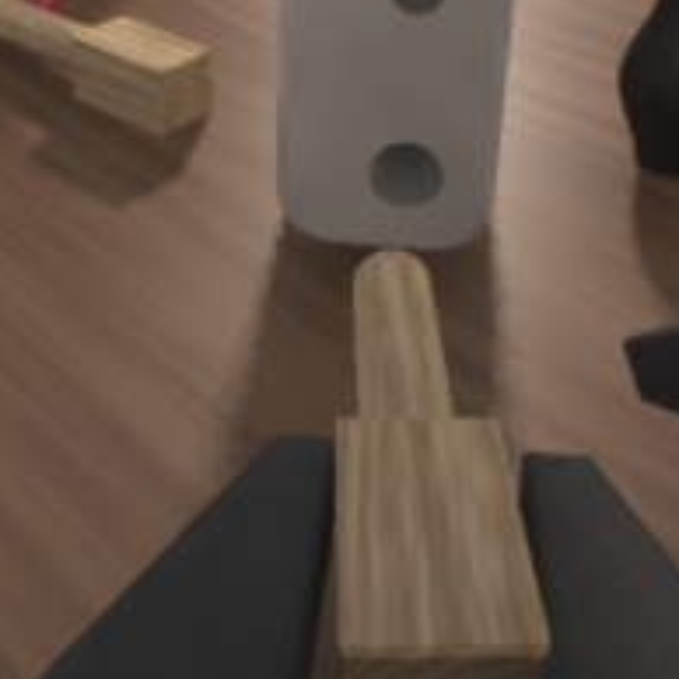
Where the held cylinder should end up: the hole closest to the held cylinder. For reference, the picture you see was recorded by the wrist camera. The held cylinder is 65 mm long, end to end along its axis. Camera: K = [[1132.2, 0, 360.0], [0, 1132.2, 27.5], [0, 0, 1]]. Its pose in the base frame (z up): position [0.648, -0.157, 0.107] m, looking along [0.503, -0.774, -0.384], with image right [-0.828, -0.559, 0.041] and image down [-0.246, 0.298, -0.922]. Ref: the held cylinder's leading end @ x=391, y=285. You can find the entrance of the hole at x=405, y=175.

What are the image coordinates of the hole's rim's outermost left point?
x=368, y=171
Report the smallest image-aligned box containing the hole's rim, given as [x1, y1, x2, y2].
[368, 142, 443, 208]
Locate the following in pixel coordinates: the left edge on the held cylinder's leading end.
x=353, y=282
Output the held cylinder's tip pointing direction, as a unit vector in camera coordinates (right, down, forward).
[-0.03, -0.25, 0.97]
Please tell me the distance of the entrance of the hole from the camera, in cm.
17.0 cm
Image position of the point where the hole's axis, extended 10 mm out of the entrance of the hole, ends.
x=402, y=211
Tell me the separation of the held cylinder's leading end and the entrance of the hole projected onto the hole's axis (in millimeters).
30.6 mm
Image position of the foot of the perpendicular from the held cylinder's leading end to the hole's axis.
x=393, y=299
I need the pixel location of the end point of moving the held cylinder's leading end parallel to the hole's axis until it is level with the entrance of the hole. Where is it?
x=404, y=163
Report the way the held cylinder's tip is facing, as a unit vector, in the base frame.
[0.57, -0.81, -0.14]
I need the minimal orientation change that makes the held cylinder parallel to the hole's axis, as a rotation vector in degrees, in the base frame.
[-7, -4, -6]
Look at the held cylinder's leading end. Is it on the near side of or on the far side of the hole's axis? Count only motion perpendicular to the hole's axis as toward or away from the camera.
Near side
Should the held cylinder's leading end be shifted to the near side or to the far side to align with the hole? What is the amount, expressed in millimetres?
Far side, 2.1 mm
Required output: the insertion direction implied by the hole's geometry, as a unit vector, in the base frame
[0.48, -0.88, 0.00]
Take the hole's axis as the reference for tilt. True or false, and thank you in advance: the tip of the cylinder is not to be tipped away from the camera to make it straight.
True
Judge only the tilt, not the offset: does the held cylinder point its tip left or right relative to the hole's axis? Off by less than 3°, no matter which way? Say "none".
Left
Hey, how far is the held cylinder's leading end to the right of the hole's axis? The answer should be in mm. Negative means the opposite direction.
-0.4
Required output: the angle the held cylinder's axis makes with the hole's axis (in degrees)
10°
